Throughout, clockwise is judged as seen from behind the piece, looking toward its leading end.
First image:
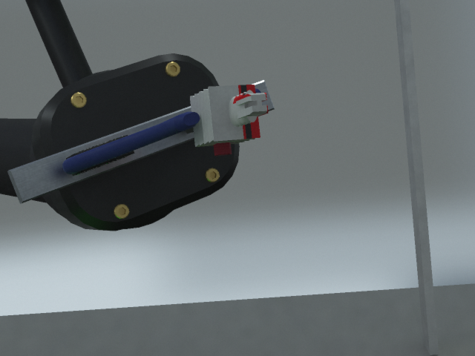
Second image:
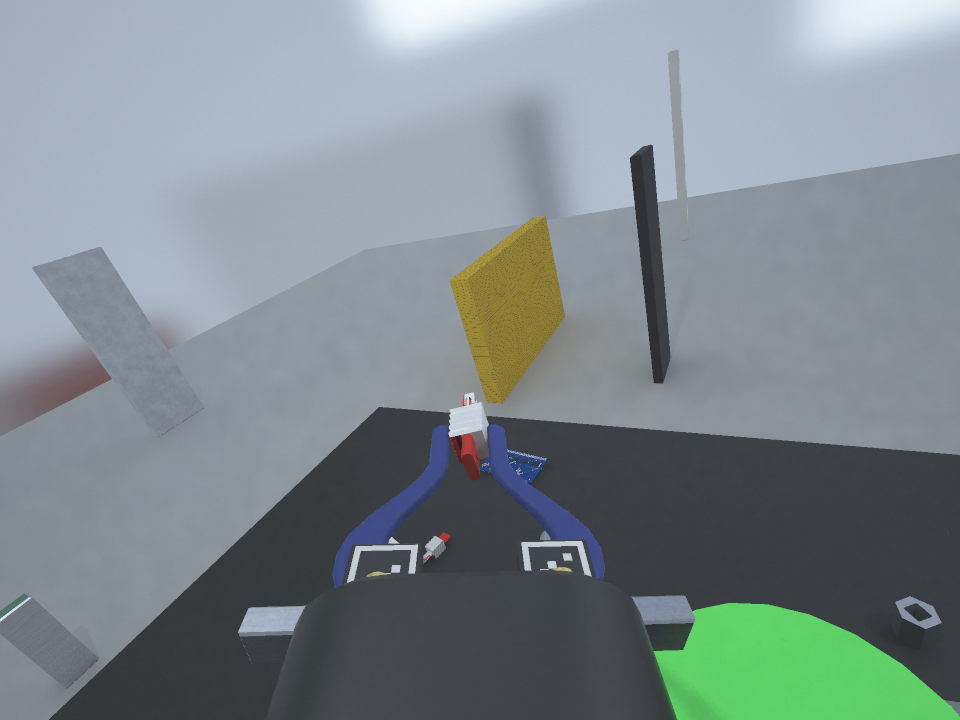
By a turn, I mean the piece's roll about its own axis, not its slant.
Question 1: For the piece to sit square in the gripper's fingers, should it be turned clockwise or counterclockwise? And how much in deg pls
15° clockwise

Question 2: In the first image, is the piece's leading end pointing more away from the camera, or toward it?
toward

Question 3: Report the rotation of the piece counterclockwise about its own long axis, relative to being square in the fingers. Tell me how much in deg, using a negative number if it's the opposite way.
+15
